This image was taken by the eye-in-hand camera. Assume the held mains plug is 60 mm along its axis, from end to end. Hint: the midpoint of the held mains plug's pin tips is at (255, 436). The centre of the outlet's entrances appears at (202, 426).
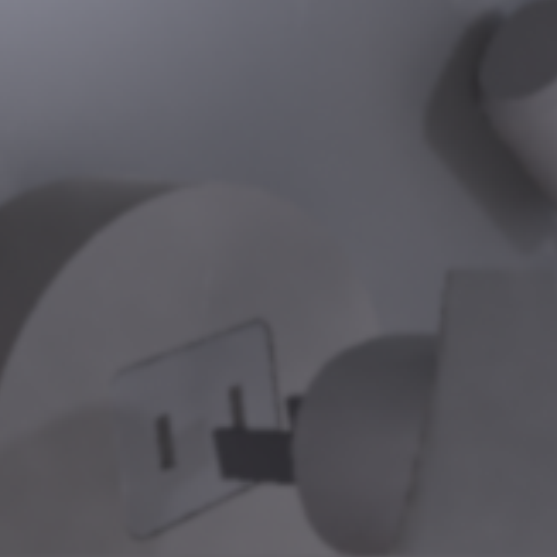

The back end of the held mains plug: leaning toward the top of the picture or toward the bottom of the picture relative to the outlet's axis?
up

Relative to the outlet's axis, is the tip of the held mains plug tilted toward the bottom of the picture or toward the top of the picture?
down

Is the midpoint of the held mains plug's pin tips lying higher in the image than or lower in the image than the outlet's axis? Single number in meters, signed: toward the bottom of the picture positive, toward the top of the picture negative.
0.000

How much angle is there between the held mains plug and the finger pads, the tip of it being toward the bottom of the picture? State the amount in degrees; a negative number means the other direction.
12.5

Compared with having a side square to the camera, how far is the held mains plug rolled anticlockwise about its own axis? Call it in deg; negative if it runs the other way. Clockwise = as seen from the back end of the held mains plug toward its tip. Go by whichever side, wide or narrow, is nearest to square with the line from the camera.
21.3
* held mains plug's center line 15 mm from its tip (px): (342, 441)
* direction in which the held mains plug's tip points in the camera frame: [-0.77, 0.02, 0.63]
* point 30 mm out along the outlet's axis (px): (378, 465)
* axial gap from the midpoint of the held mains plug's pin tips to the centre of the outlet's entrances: 0.009 m
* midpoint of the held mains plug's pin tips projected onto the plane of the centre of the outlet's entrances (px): (204, 424)
